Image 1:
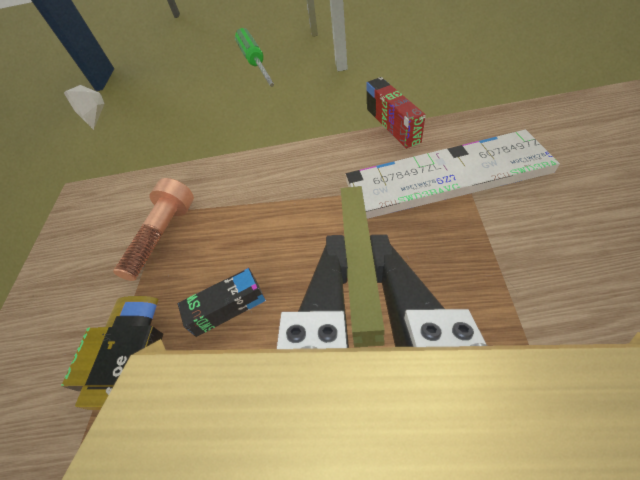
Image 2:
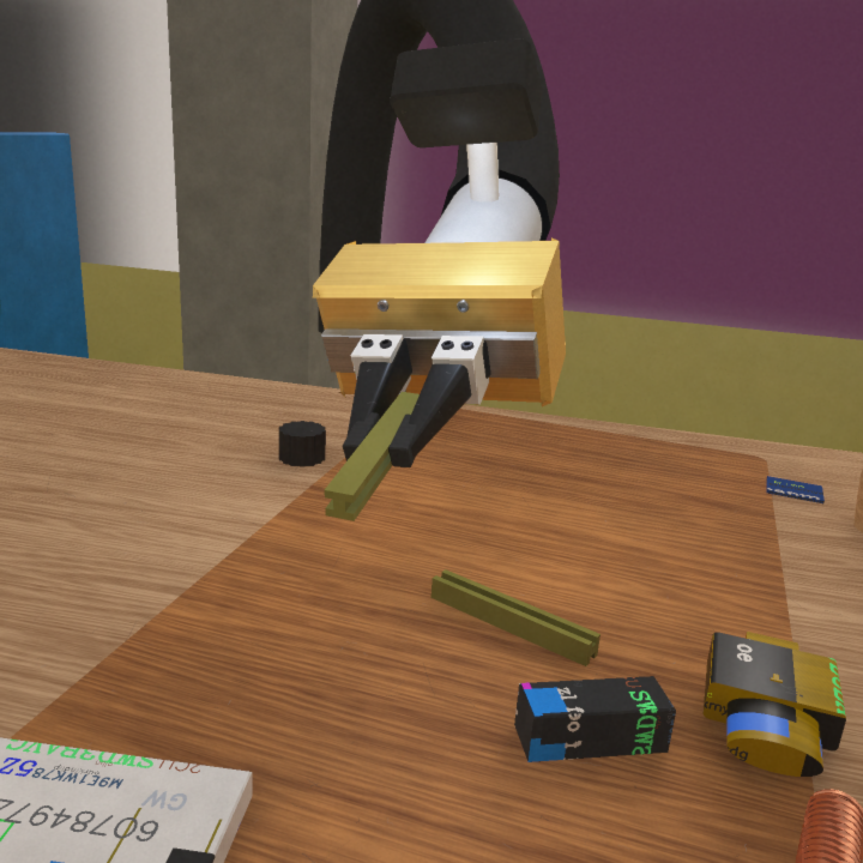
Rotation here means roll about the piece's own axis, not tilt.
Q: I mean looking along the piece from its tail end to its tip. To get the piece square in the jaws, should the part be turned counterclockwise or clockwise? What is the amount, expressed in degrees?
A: Clockwise, 6°
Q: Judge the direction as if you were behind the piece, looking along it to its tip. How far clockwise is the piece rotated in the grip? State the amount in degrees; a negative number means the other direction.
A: -6
